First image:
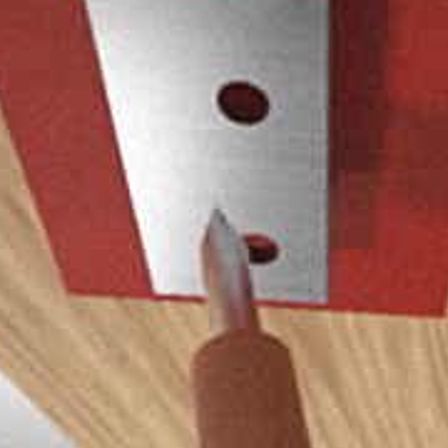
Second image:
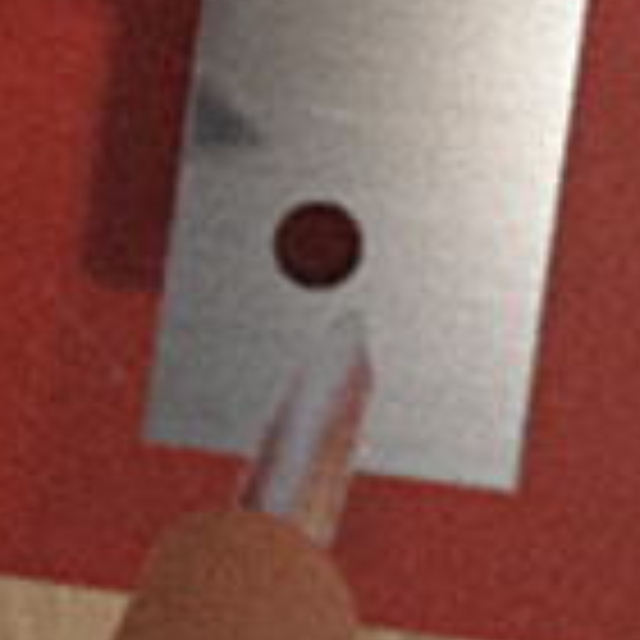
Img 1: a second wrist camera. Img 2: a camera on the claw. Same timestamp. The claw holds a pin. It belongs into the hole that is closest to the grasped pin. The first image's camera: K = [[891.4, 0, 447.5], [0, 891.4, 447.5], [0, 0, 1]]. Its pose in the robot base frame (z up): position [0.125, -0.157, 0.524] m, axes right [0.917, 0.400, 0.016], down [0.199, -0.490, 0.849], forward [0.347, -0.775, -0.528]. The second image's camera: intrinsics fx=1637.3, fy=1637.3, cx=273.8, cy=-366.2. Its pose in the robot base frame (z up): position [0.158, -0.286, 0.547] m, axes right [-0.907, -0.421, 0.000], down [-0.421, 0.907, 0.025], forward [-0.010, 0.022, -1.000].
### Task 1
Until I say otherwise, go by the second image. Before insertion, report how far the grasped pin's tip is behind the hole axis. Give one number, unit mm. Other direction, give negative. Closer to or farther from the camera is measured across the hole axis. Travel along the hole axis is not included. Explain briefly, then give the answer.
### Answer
The second image: tip at (356, 313), hole at (318, 245)
The first image: tip at (216, 208), hole at (243, 103)
Let g be the gap along the axis, d the offset away from the second image's camera, and s the offset to the right in the second image
s ≈ 2.4 mm
In the second image it looks 4.5 mm out along the axis: 0.37 g + 0.93 d - 0.02 s = 4.5
In the first image it looks 13.5 mm out along the axis: 0.62 g - 0.71 d + 0.33 s = 13.5
Solving: g = 17.9 mm, d = -2.2 mm
Final answer: -2.2
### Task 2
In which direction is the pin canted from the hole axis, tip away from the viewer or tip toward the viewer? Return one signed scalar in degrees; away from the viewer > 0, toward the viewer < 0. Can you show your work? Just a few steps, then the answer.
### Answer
Tip at (356, 313)
20 mm back along its center line: (289, 496)
If it were straight, that would be at (374, 469)
The difference has a component of 26.2 px away from the viewer
At about 17.4 px/mm, that's 26.2 / 17.4 = 1.5 mm
Its back end leans asin(1.5 / 20) = 4° that way, so its tip points toward the viewer
Final answer: -4
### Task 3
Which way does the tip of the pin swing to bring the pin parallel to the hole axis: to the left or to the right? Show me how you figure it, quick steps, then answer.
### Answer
Tip at (356, 313)
20 mm back along its center line: (289, 496)
If it were straight, that would be at (374, 469)
The difference has a component of 87.3 px to the left
At about 17.63 px/mm, that's 87.3 / 17.63 = 5.0 mm
Its back end leans asin(5.0 / 20) = 14° that way, so its tip points to the right
Final answer: Left
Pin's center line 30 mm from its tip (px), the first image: (243, 372)
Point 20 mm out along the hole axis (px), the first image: (226, 205)
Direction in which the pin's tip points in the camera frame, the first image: [-0.25, -0.76, 0.60]
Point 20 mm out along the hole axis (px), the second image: (326, 363)
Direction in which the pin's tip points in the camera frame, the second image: [0.24, -0.12, 0.96]
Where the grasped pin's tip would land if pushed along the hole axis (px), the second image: (345, 214)
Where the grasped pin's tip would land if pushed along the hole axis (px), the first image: (231, 119)
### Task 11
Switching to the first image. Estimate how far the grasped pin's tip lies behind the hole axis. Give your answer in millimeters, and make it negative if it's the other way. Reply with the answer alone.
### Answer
+3.1
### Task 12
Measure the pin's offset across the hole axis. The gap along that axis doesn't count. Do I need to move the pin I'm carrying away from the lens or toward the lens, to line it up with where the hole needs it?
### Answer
I need to move it toward the lens.
